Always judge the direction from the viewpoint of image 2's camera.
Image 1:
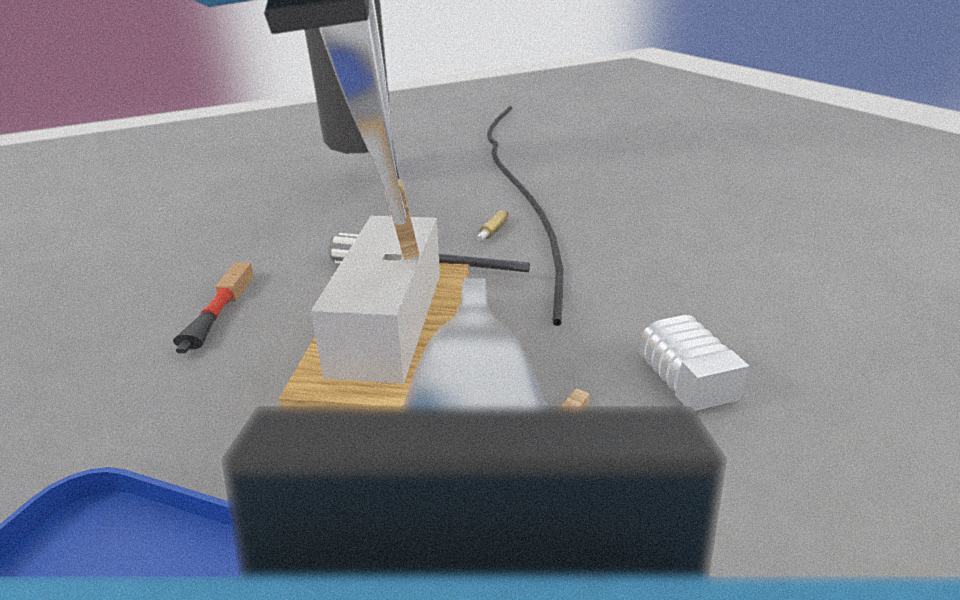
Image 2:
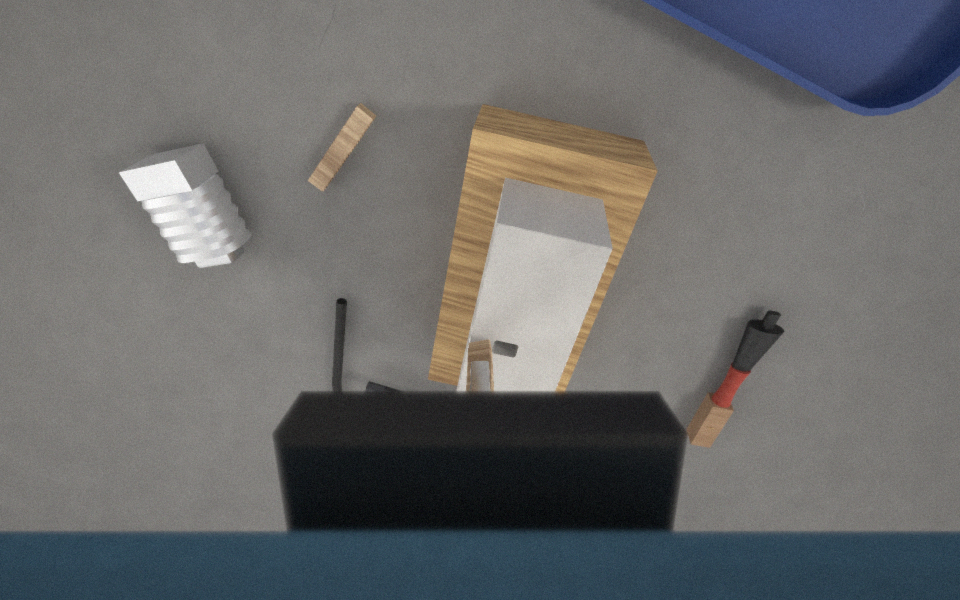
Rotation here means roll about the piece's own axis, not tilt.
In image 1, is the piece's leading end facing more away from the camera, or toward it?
away
